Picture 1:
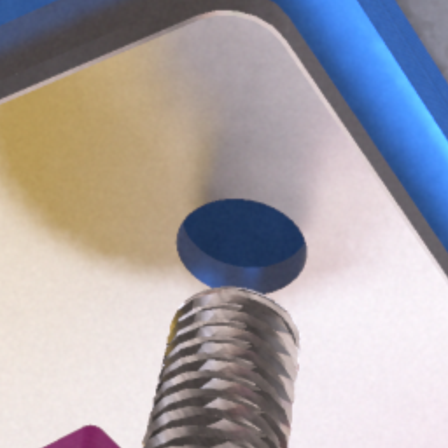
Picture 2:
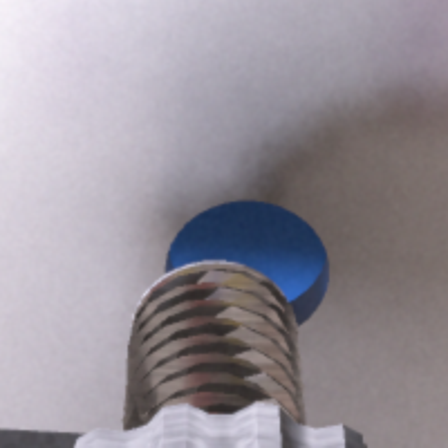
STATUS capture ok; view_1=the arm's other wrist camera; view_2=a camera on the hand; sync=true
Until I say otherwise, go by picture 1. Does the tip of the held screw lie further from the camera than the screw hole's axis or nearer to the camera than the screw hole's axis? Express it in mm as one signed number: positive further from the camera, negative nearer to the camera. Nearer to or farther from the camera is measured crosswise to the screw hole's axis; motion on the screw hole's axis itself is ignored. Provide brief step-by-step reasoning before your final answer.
Picture 1: tip at (236,333), screw hole at (241,248)
Picture 2: tip at (213,328), screw hole at (247,272)
Let g be the gap along the axis, d the offset away from picture 1's camera, and s the offset to the right in picture 1
s ≈ 0.9 mm
In picture 1 it looks 9.6 mm out along the axis: 0.71 g + 0.7 d = 9.6
In picture 2 it looks 5.1 mm out along the axis: 0.59 g - 0.51 d + 0.63 s = 5.1
Solving: g = 10.4 mm, d = 3.2 mm
Answer: 3.2
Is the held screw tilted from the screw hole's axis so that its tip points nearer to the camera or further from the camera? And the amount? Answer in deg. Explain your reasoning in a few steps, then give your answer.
If it were straight, the held screw would be seen about 49° from end-on
It's seen about 47° from end-on
Its rear end leans 49 - 47 = 2° nearer to the camera, so its tip points further from the camera
Answer: 2° further
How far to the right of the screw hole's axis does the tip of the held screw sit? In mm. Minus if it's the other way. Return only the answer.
0.9
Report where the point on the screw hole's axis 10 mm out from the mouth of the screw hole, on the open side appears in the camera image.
(232,310)
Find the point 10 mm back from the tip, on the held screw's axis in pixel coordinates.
(224,400)
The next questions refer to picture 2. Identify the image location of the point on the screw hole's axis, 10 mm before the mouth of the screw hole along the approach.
(245,338)
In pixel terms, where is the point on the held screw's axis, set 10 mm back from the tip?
(214,402)
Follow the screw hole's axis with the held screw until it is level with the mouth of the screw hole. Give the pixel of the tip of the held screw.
(217,260)
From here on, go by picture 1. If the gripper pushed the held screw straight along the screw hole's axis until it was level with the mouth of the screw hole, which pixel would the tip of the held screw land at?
(245,267)
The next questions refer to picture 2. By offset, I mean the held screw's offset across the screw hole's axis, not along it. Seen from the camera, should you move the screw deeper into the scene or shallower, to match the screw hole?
Deeper
